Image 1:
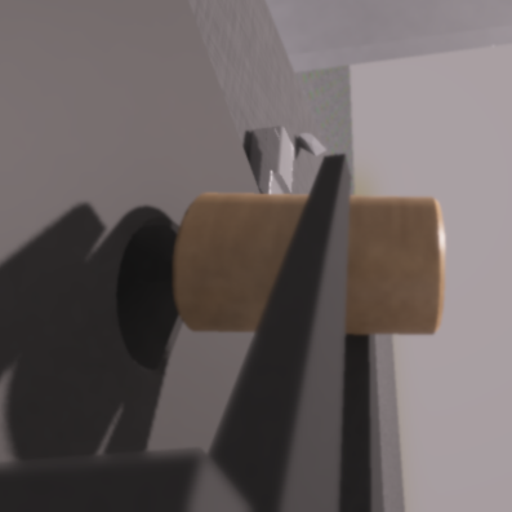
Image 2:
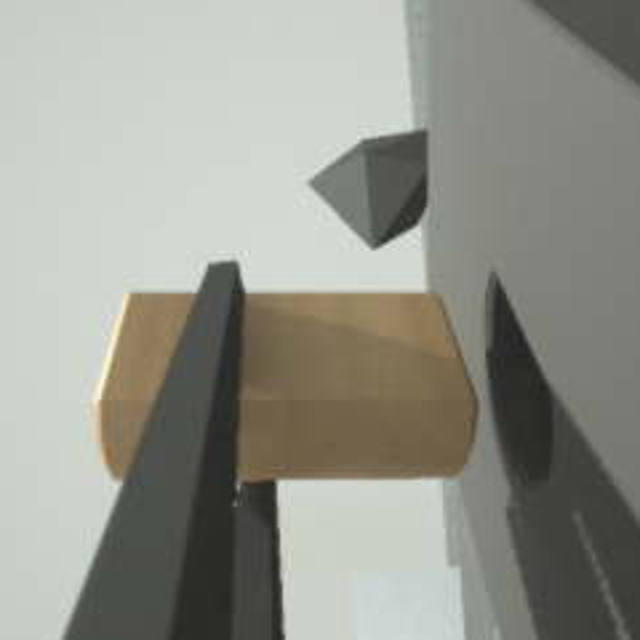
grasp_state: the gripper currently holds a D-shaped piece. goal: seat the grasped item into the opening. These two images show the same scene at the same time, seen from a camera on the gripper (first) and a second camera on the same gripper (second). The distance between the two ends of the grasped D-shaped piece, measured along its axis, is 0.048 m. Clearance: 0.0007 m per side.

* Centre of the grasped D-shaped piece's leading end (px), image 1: [199, 260]
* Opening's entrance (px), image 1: [165, 292]
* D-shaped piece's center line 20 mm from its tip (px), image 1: [297, 262]
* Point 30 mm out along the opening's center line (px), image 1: [309, 278]
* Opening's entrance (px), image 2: [513, 375]
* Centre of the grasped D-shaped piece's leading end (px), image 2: [450, 381]
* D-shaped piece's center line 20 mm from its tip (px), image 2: [314, 381]
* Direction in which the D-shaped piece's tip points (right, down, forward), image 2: [1.00, 0.00, 0.03]
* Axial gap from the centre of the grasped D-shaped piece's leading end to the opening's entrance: 0.008 m
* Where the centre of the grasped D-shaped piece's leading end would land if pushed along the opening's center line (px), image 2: [502, 375]
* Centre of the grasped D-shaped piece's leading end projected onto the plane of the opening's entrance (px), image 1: [163, 264]
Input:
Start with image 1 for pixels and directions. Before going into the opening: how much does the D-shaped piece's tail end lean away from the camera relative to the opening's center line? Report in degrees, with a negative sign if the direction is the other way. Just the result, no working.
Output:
6
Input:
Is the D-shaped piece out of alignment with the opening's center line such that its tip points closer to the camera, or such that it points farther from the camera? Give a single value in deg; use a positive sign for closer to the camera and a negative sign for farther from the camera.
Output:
6
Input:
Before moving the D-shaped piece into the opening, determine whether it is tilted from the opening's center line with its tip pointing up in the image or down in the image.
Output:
Up
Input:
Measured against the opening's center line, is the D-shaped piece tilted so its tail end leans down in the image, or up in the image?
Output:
Down
